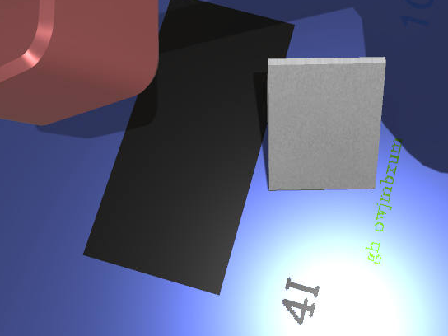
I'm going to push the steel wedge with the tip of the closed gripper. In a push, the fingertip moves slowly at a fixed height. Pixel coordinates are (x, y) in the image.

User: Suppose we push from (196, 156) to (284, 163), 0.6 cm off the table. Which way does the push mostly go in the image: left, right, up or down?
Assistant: right

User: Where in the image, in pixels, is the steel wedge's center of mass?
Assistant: (321, 115)

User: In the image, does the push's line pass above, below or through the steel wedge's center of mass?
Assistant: Below it

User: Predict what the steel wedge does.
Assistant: It slides, and turns counterclockwise by about 10° (seen from above).
